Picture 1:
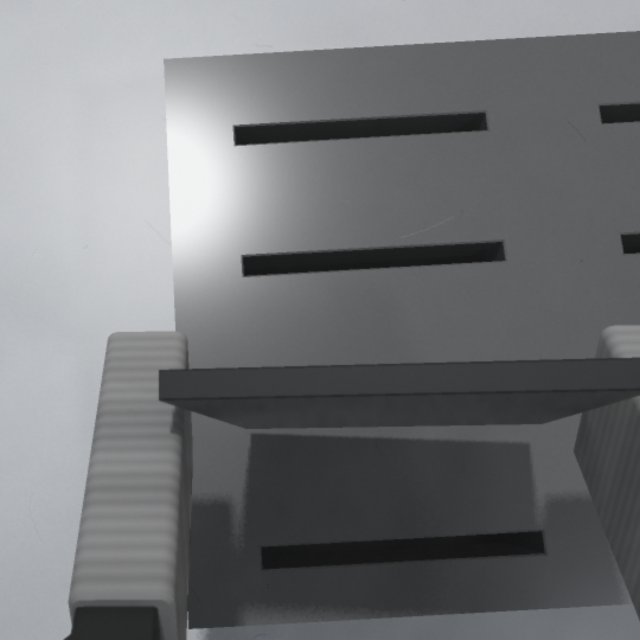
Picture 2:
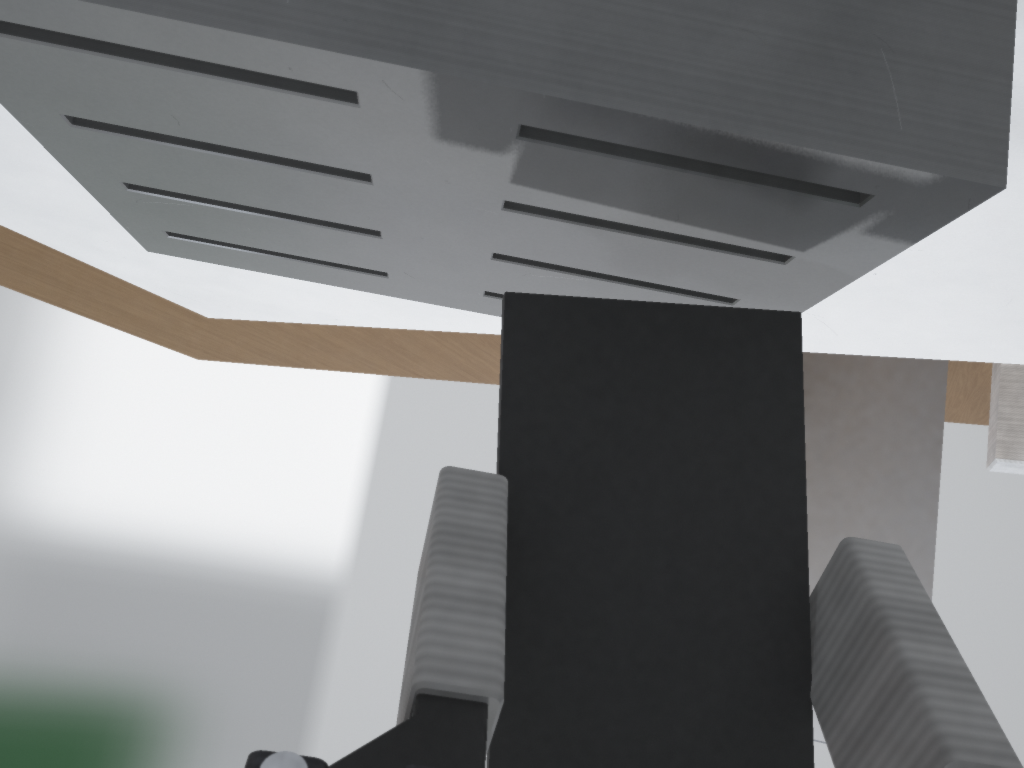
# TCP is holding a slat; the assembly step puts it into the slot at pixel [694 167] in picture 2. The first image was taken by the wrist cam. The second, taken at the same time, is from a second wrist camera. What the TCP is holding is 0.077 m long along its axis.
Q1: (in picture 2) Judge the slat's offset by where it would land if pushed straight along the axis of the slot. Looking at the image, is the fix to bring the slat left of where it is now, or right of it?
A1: The fix is to bring it right.
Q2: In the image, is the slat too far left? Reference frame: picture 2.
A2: Yes
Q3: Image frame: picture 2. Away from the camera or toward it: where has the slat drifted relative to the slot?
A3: Away from it
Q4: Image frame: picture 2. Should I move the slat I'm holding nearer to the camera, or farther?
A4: I should move it nearer.
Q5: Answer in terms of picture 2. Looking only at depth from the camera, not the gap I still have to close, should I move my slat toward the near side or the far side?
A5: Toward the near side.
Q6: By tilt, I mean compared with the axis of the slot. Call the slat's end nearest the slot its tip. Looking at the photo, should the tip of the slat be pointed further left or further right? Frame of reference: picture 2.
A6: It should be pointed further right.
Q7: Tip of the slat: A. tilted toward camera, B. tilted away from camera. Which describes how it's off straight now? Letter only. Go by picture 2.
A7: A
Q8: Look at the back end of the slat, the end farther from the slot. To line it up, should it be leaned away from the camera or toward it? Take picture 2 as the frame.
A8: Toward it
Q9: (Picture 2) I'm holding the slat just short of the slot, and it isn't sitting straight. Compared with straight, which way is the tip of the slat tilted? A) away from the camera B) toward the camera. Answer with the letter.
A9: B
